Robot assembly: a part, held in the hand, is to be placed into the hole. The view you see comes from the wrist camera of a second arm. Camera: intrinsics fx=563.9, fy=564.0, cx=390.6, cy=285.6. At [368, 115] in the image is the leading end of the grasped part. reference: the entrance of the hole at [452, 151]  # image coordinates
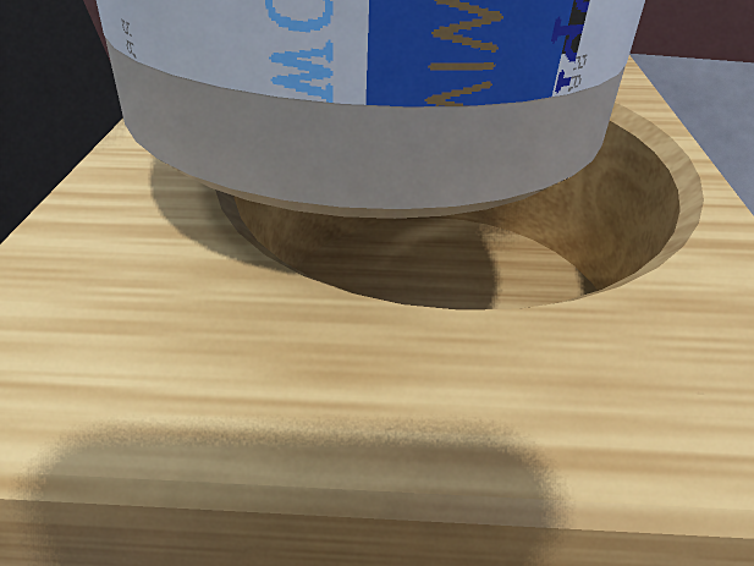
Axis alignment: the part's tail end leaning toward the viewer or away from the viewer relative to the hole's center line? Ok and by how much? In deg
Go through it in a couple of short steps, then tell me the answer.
If it were straight, the part would be seen about 66° from end-on
It's seen about 70° from end-on
Its tail end leans 70 - 66 = 4° away from the viewer, so its leading end points toward the viewer
Final answer: 4° away
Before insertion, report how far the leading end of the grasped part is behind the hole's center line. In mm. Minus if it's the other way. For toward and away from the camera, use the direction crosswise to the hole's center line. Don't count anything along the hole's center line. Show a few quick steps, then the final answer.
Leading end at [368, 115], hole at [452, 151]
Gap along the axis ≈ 7.2 mm
Pushed straight in, it lands at [370, 168]
Its miss has a component of 18.3 px toward the viewer
Scale that way ≈ 3.64 px/mm
Offset = 18.3 / 3.64 = 5.0 mm
Final answer: -5.0
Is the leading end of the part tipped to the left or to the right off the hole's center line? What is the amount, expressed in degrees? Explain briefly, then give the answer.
Leading end at [368, 115]
10 mm back along its center line: [371, 26]
If it were straight, that would be at [366, 28]
The difference has a component of 5.3 px to the right
At about 9.04 px/mm, that's 5.3 / 9.04 = 0.6 mm
Its tail end leans asin(0.6 / 10) = 3° that way, so its leading end points to the left
Final answer: 3° left
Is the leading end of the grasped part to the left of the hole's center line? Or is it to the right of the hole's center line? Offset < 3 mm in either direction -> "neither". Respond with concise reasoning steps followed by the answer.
Leading end at [368, 115], hole at [452, 151]
Gap along the axis ≈ 7.2 mm
Pushed straight in, it lands at [370, 168]
Its miss has a component of 81.4 px to the left
Scale that way ≈ 7.54 px/mm
Offset = 81.4 / 7.54 = 10.8 mm
Final answer: left
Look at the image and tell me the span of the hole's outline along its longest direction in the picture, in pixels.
453
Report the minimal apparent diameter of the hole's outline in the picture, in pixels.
221
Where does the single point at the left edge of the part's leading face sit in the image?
[163, 100]
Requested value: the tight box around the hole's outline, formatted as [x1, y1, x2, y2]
[232, 72, 684, 294]
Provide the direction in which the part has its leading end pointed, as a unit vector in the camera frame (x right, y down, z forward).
[-0.06, 0.80, 0.59]
